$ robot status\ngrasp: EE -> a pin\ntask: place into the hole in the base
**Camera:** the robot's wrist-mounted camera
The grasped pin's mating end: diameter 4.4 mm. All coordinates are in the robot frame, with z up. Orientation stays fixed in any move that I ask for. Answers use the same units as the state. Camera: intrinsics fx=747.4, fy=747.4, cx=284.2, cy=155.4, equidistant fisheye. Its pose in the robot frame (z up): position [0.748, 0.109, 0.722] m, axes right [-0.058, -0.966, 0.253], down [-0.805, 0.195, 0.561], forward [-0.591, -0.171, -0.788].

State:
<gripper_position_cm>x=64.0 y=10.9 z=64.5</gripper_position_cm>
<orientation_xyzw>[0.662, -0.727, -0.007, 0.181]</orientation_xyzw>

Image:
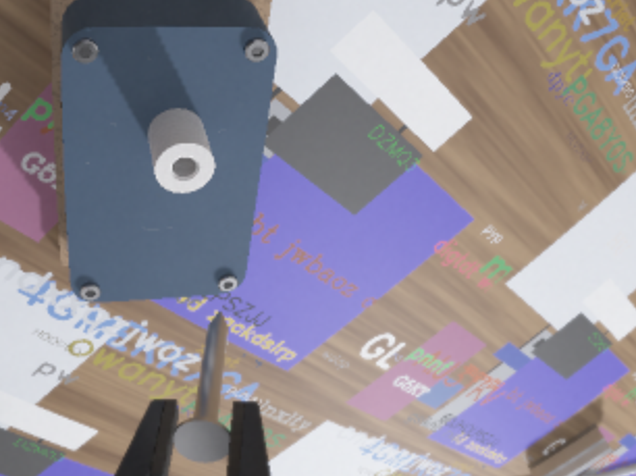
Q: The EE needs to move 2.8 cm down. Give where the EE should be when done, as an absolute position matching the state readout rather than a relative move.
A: x=64.0 y=10.9 z=61.7
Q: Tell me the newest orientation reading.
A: [0.662, -0.727, -0.007, 0.181]
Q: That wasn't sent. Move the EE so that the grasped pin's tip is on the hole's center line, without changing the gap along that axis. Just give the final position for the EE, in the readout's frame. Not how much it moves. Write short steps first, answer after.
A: Now at x=64.0 y=10.9 z=64.5
Move by x=1.8 y=0.1 z=0.0
x: 64.0 + 1.8 = 65.8
y: 10.9 + 0.1 = 11.0
z: 64.5 + 0.0 = 64.5
So: x=65.8 y=11.0 z=64.5
